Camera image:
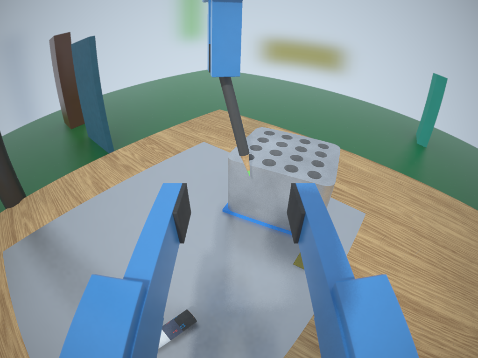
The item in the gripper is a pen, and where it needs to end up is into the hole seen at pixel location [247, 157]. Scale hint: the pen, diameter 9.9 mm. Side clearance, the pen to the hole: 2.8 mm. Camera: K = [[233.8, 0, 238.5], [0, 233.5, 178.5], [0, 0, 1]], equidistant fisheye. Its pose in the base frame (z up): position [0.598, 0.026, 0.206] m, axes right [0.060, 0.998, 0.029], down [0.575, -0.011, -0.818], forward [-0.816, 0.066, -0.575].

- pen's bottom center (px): (249, 175)
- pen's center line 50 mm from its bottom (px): (237, 126)
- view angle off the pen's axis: 63.9°
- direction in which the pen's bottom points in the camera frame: [0.23, 0.87, 0.44]
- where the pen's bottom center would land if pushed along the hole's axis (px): (249, 175)
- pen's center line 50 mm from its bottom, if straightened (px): (252, 127)

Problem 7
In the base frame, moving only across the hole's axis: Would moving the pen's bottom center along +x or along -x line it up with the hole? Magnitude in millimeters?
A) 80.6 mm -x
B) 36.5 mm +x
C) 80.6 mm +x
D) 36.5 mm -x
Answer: D

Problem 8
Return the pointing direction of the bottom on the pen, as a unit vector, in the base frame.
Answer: [0.15, 0.25, -0.96]

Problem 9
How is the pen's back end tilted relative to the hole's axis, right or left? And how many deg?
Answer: left, 15.7°

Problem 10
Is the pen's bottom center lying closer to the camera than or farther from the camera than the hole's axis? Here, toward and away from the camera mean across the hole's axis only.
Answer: closer

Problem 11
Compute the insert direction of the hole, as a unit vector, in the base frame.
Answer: [0.00, 0.00, -1.00]

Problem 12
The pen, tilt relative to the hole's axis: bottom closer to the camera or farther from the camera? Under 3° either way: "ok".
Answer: closer

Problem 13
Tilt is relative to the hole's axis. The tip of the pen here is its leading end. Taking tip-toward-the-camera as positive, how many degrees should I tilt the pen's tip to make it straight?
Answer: -7.0 degrees
